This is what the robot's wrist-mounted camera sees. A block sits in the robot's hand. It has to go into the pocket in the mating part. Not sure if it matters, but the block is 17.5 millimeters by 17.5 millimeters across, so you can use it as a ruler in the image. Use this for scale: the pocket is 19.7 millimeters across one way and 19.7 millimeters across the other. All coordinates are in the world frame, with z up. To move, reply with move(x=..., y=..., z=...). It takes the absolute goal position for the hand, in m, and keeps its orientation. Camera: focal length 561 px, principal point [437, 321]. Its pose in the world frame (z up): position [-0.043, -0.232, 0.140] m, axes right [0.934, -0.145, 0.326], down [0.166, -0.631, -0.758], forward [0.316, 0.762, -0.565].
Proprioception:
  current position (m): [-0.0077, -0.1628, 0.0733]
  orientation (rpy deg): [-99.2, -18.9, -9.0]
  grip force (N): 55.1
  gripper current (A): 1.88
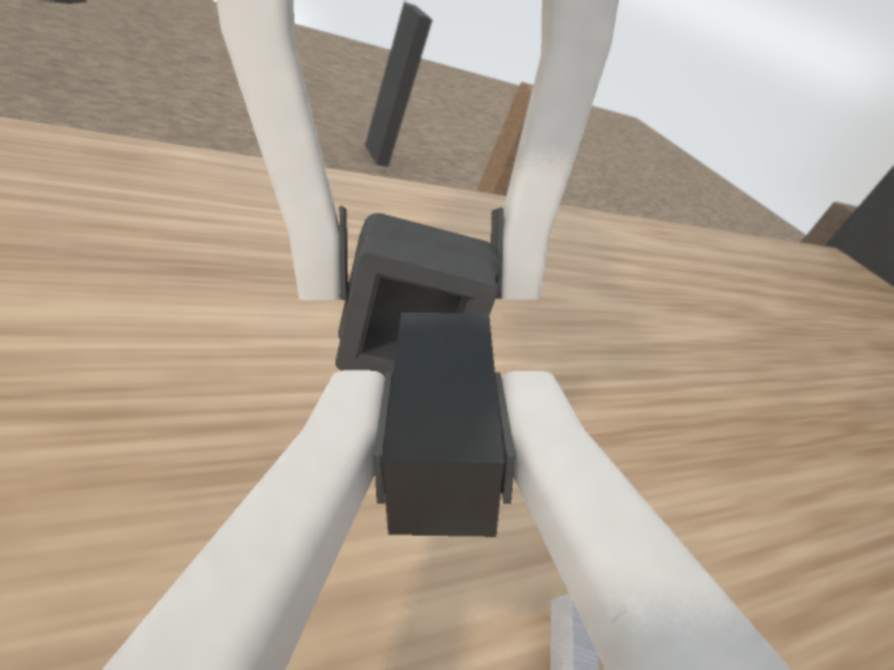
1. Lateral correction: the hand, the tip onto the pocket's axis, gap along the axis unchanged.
move(x=-0.0139, y=-0.1619, z=0.0707)
